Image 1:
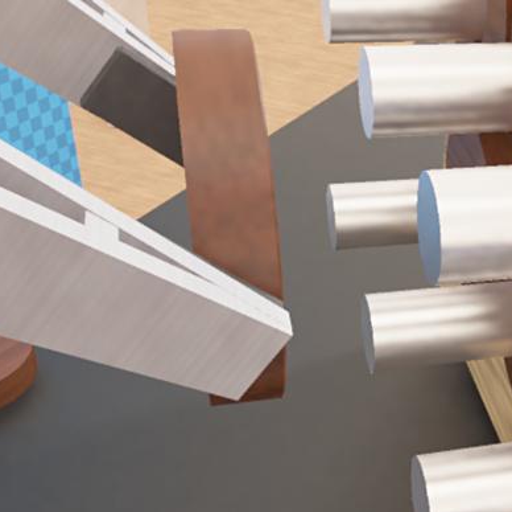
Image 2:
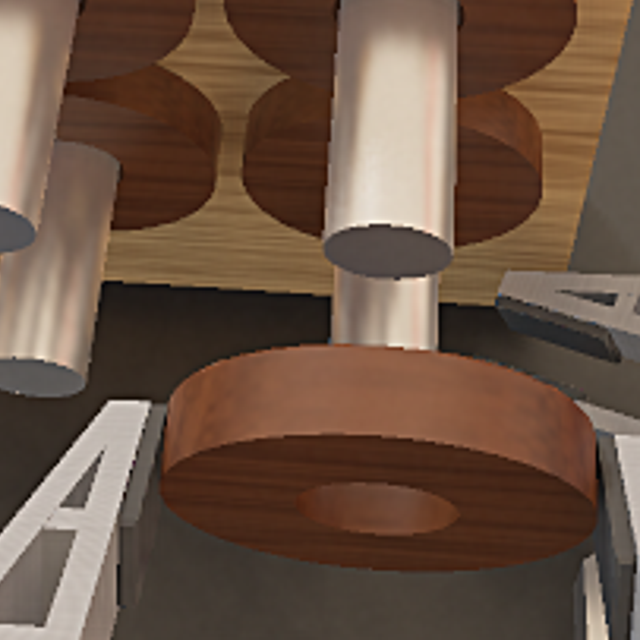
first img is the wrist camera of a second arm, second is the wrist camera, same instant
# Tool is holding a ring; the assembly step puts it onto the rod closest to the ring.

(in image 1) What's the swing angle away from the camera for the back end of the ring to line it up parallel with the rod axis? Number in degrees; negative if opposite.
0
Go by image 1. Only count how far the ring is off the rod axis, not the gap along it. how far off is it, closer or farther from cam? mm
closer, 1.6 mm
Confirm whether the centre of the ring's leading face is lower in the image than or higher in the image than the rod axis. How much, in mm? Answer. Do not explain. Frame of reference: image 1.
Higher, 2.9 mm
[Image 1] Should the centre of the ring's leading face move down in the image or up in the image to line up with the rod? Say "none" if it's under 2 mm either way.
Down
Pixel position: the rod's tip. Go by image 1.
(428, 228)
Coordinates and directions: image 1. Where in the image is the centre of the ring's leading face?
(265, 217)
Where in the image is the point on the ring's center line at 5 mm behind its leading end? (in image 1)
(222, 220)
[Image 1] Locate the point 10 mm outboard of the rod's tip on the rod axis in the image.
(351, 234)
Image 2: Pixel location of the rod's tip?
(387, 252)
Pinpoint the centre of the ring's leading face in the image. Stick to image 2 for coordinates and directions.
(380, 424)
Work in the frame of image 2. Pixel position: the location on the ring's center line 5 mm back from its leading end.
(377, 473)
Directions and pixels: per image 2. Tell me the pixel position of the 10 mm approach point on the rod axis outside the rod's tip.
(383, 338)
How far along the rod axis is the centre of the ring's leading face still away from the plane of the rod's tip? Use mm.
20.6 mm
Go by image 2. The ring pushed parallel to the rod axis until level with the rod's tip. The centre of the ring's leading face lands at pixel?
(388, 240)
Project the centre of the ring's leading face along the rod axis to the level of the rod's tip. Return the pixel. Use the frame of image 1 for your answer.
(429, 205)
